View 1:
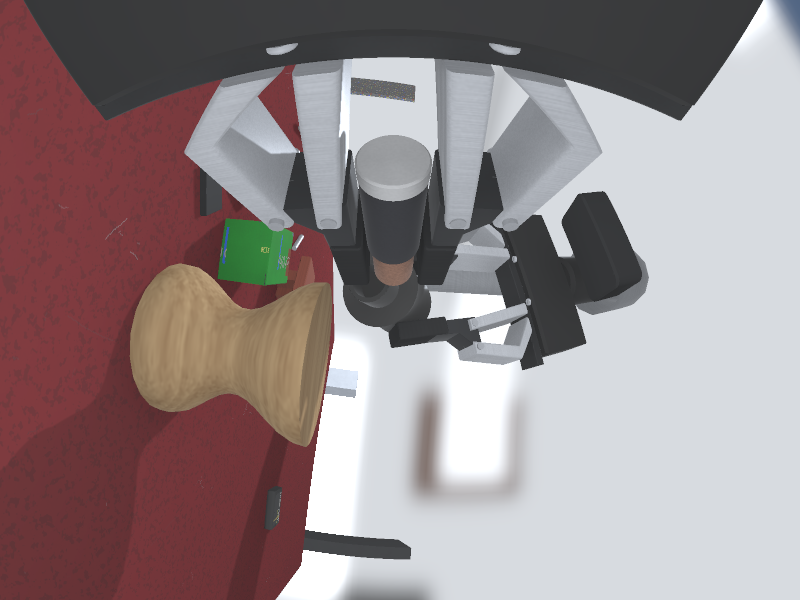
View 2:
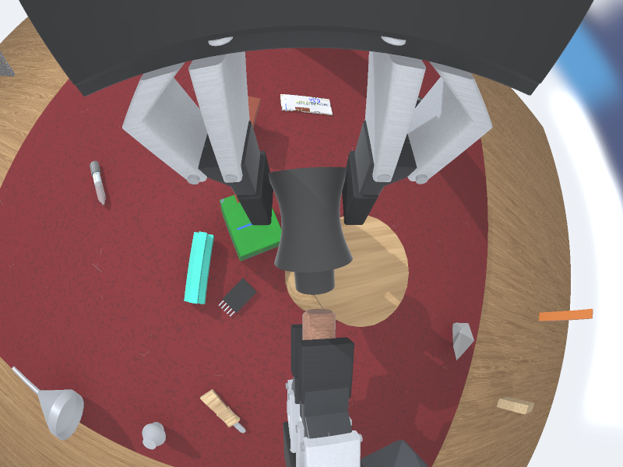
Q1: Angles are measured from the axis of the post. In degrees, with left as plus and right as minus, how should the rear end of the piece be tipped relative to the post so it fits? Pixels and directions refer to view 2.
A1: -4°
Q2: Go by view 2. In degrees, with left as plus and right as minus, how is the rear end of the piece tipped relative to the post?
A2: +4°
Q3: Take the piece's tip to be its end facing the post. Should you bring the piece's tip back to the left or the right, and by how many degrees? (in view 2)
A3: The left, 4°
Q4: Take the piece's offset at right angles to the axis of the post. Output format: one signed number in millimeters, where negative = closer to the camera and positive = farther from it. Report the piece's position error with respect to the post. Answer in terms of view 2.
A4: 11.8
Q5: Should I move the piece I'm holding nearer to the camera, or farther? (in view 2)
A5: I should move it nearer.
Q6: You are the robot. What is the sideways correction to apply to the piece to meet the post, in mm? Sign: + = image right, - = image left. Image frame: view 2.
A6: +2.4 mm
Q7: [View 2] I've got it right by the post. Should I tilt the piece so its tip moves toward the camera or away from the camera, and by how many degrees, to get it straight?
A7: Tip toward the camera, 17°
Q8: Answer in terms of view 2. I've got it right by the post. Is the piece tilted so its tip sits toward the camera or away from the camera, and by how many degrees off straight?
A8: Tip away from the camera, 17°
